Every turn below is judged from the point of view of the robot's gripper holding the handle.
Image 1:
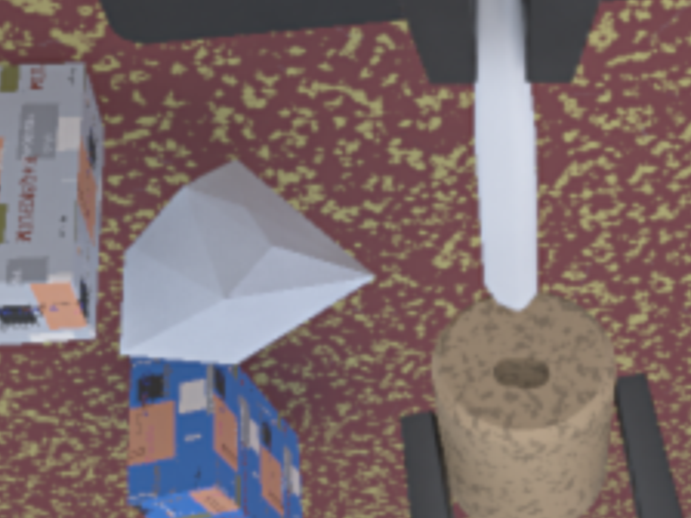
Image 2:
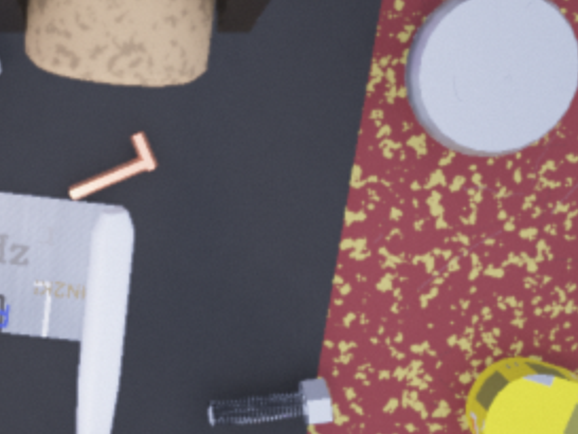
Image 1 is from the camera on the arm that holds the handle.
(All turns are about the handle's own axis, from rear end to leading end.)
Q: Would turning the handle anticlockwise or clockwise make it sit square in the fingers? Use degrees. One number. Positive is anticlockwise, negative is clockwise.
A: 27
